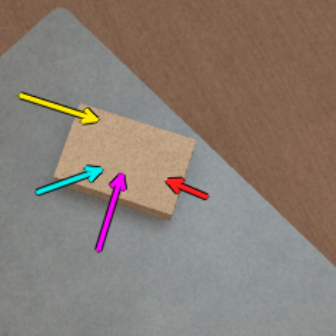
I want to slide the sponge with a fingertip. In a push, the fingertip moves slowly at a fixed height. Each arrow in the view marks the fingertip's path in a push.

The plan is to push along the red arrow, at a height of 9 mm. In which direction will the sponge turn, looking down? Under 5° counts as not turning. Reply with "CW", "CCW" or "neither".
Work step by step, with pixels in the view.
The push goes from (205, 196) to (169, 181).
In the view, it goes mostly left.
The center of mass is at (125, 162).
The push's line passes through the center of mass.
Pushing left, through the center of mass, slides it with almost no turn.
Answer: neither
